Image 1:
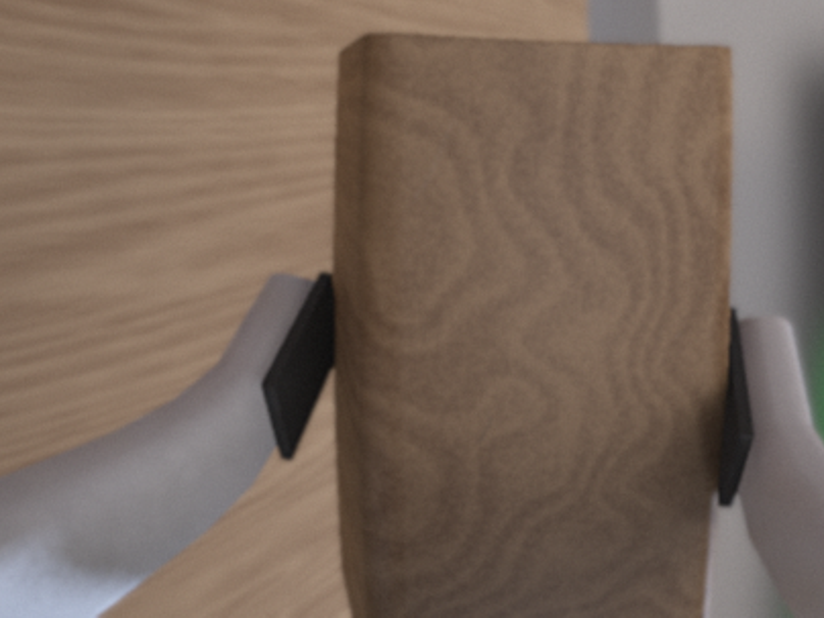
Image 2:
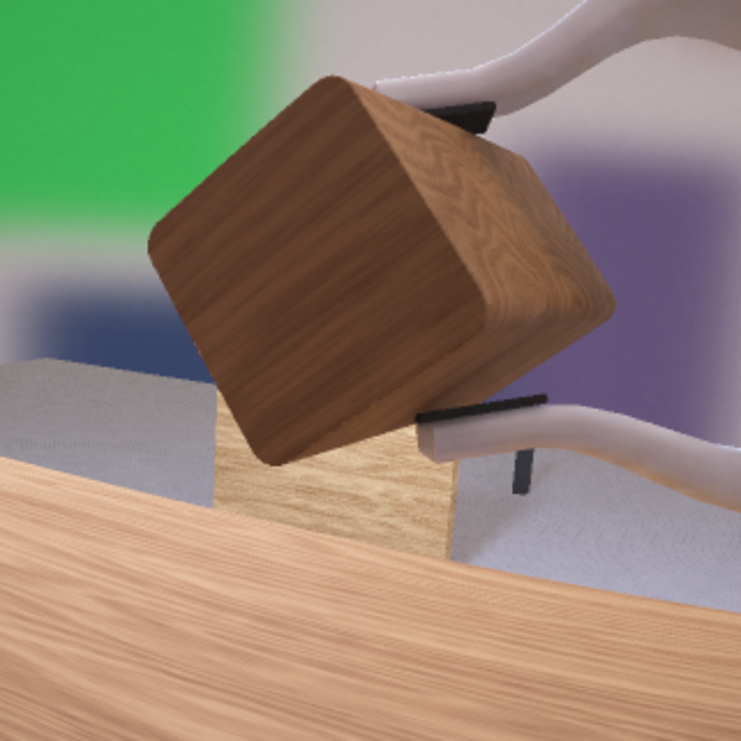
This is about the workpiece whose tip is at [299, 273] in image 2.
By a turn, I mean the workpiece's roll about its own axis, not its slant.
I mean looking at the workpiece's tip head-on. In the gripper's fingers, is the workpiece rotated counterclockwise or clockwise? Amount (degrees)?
22 deg counterclockwise
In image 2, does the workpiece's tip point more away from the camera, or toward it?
toward
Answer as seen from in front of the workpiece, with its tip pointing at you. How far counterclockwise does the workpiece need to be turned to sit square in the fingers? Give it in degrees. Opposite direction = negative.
-22
